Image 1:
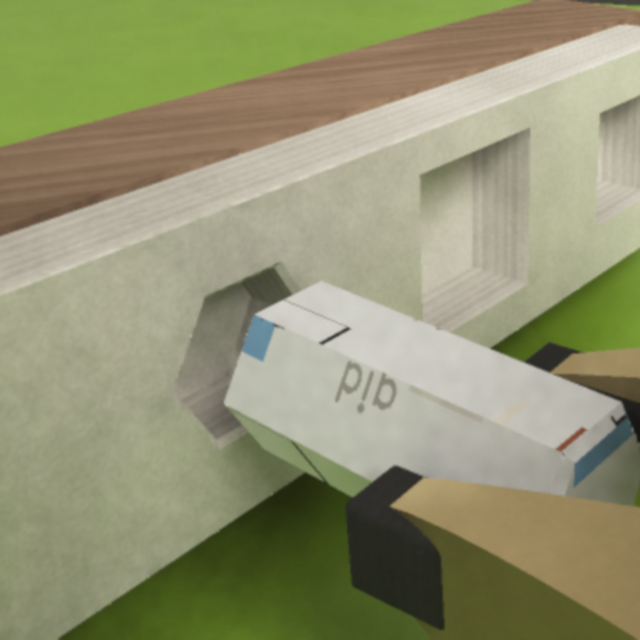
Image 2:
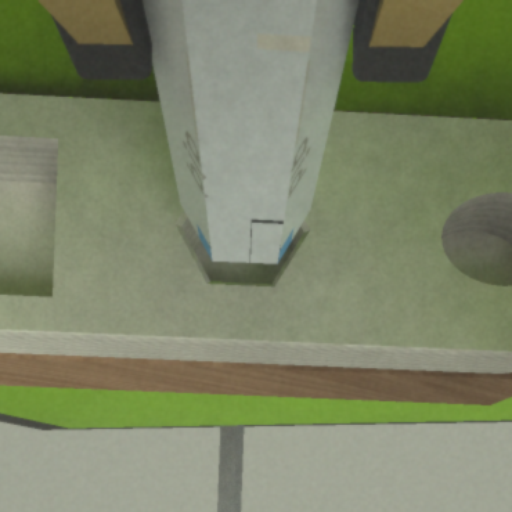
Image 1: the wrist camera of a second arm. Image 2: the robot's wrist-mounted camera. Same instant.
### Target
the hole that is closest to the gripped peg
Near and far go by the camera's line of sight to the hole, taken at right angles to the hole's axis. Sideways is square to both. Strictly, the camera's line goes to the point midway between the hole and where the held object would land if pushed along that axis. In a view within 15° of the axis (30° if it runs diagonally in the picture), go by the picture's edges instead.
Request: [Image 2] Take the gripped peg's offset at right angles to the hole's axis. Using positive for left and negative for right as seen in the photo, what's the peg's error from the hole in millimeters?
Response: -1 mm

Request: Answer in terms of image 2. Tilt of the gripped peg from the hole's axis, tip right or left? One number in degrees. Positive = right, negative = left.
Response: -2

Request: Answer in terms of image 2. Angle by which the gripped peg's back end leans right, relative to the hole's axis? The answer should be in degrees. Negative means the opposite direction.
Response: +2

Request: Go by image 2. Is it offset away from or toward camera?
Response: Toward

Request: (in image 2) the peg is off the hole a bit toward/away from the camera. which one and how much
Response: toward, 2 mm
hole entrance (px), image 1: (250, 354)
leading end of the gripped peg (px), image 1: (287, 361)
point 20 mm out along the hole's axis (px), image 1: (354, 398)
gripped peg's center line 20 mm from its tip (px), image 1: (395, 413)
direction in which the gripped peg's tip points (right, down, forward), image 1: [-0.80, -0.21, 0.55]
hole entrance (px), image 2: (242, 226)
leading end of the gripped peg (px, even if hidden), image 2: (245, 211)
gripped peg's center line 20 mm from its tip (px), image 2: (247, 119)
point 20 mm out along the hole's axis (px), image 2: (239, 152)
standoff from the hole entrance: 8 mm
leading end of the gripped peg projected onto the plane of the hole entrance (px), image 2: (246, 237)
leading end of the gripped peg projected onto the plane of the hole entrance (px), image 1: (244, 344)
